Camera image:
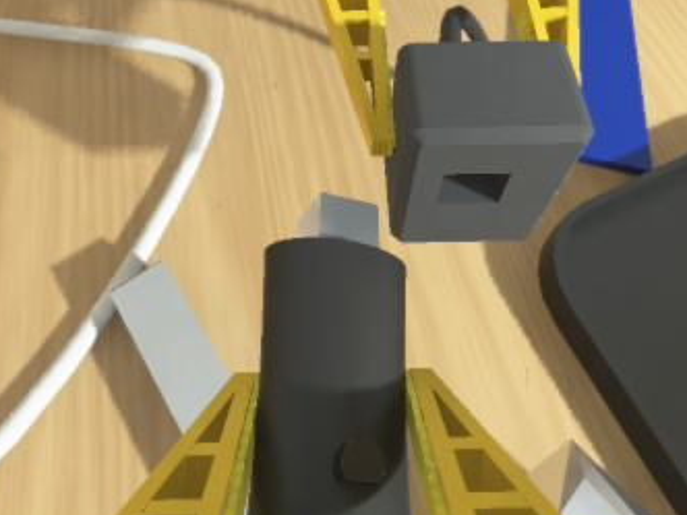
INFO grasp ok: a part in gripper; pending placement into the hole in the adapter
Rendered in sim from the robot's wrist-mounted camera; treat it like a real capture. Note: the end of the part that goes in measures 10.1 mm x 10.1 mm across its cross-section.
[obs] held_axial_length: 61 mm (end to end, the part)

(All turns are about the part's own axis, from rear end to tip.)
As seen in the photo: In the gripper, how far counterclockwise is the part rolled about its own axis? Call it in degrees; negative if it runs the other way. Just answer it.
-23.5
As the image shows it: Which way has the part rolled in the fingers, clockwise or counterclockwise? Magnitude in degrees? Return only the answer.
clockwise, 23.5 degrees
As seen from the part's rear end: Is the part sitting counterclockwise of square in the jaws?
no
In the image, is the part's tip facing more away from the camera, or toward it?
away
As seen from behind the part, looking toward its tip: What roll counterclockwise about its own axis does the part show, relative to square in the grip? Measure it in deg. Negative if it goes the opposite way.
-23.5
